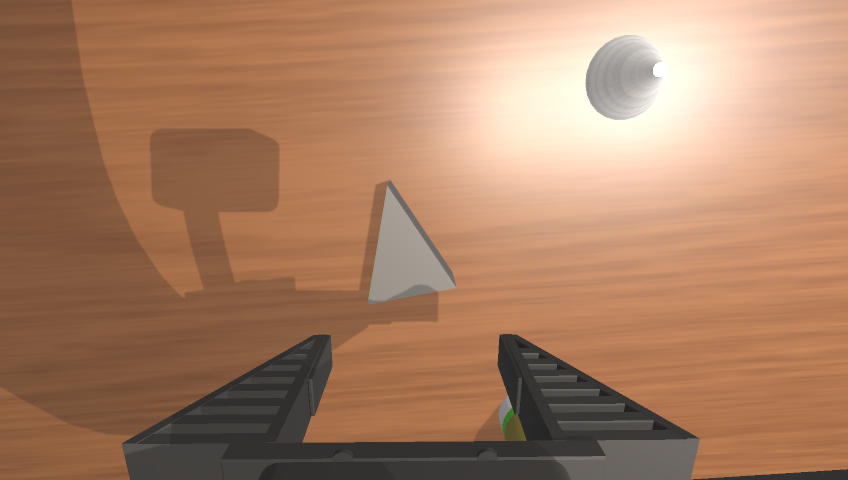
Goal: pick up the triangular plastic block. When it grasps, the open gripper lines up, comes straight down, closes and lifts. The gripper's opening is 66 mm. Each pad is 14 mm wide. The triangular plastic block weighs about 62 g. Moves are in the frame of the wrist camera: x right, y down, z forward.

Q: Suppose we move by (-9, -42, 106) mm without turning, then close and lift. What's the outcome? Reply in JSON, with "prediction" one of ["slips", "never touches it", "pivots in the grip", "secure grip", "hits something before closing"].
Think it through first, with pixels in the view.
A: Open fingertips: (355, 242) and (454, 242)
Their height above the table: 21 mm
Way in: clear.
The fingers overlap it by 9 mm from their tips.
Width at the pads: 38 mm
Once gripped, the pads press on it about 20° from head-on.
Weight: about 62 g
Center of mass: (404, 254), 10 mm horizontally from the middle of where it's gripped
The pads can hold that.
Answer: {"prediction": "secure grip"}
